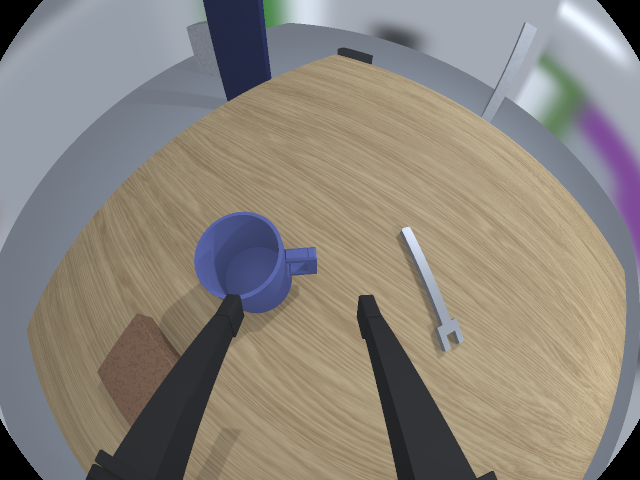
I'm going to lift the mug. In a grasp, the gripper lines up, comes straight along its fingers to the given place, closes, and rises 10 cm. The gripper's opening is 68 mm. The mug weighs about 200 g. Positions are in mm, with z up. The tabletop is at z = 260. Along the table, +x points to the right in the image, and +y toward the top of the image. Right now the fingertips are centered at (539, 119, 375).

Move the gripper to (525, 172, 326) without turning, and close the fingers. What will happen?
It's held firmly, and lifts cleanly.

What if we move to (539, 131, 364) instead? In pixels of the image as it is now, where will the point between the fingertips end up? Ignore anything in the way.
(300, 290)

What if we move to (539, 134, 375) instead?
(299, 282)

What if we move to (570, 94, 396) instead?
(359, 351)

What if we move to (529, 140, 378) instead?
(282, 271)
